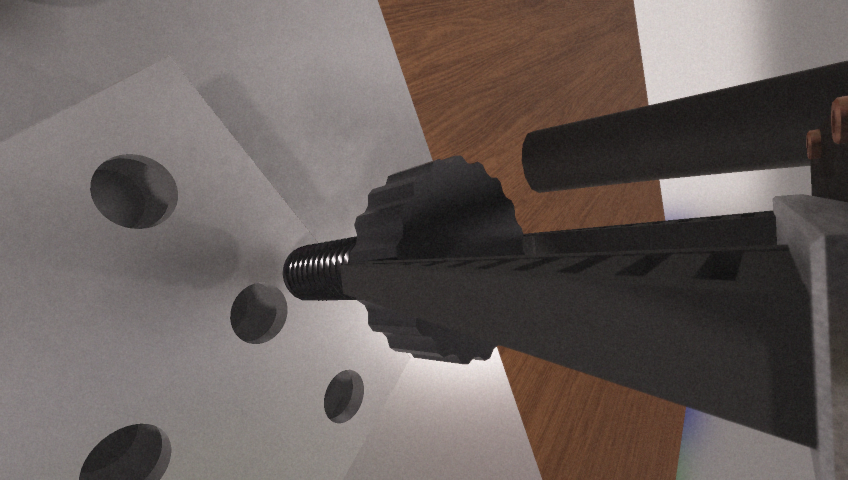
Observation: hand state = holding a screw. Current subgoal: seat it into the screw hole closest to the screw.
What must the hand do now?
Swing the screw's rear end 3 degrees down in the image and 5 degrees farther from the camera, pivoting on its tip. Shift the screw 15.4 mm down in the image and 9.0 mm closer to the camera. Then guide it straight in.
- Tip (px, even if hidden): (307, 272)
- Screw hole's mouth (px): (260, 313)
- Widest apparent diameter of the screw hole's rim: 63 px
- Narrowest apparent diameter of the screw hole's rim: 55 px
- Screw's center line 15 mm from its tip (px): (330, 270)
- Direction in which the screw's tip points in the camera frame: [-0.72, 0.10, 0.69]
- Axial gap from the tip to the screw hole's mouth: 12.0 mm
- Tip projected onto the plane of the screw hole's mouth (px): (288, 272)
